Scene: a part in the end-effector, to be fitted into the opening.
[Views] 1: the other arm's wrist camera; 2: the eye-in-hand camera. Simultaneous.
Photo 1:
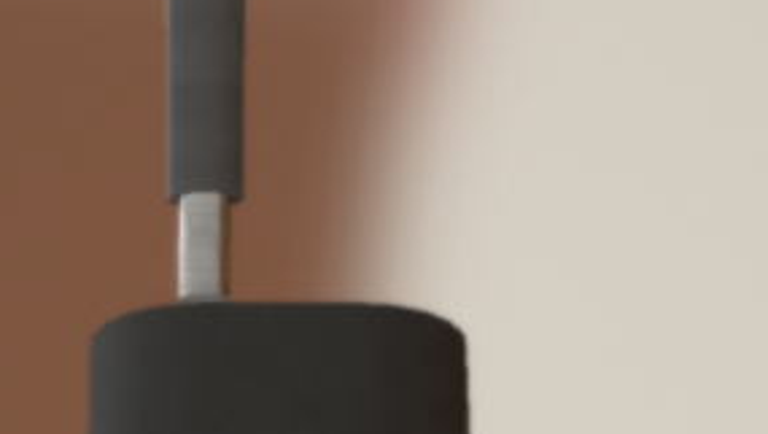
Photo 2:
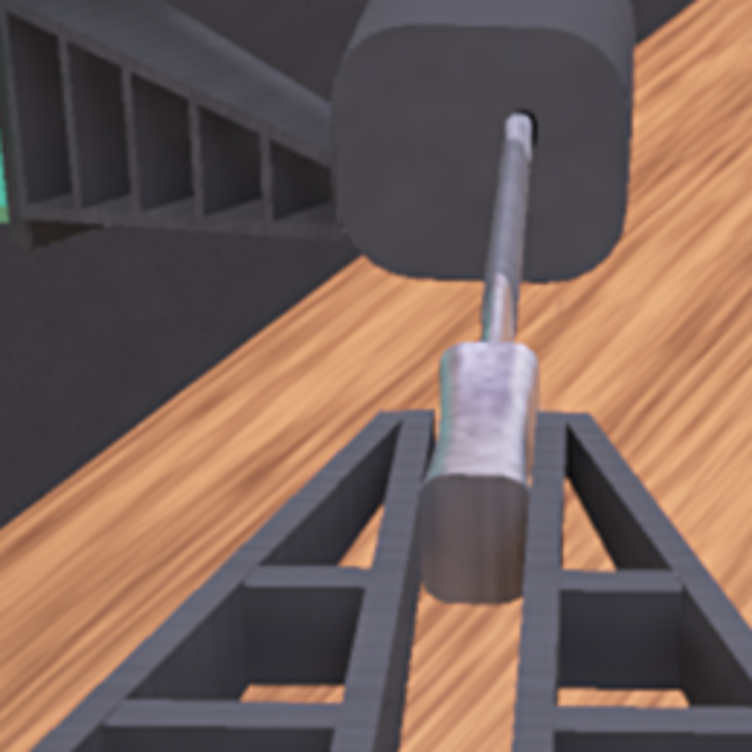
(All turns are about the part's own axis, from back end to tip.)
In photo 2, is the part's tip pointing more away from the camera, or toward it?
Away
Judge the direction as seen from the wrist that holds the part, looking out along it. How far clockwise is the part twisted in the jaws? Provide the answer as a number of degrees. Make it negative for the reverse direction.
0
